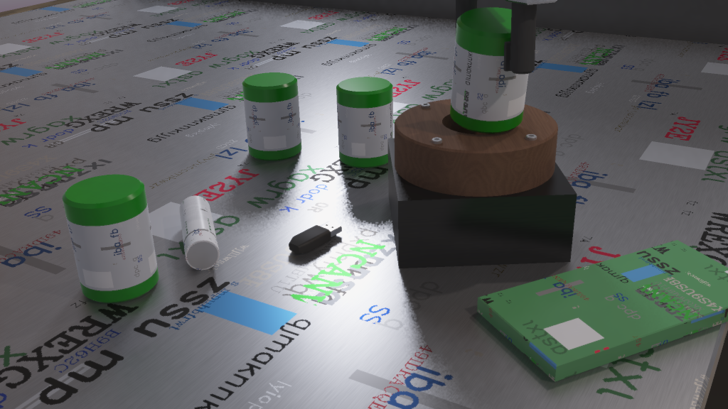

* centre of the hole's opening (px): (479, 121)
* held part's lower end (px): (485, 117)
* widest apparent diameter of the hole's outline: 76 px
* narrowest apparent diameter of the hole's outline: 25 px
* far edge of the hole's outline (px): (480, 109)
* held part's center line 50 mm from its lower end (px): (493, 42)
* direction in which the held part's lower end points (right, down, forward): [0.00, 0.83, 0.56]
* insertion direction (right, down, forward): [0.03, 0.90, 0.43]
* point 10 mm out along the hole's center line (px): (480, 106)
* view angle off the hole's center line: 71 deg
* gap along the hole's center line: 5.3 mm
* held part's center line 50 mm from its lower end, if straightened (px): (489, 38)
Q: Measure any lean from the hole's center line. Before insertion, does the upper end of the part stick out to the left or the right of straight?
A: right
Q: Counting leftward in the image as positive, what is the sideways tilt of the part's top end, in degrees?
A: -3°
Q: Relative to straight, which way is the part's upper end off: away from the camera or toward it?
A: Its upper end is off toward the camera.
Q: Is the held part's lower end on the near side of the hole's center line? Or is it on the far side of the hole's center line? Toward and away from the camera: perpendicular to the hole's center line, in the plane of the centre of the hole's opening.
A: near side
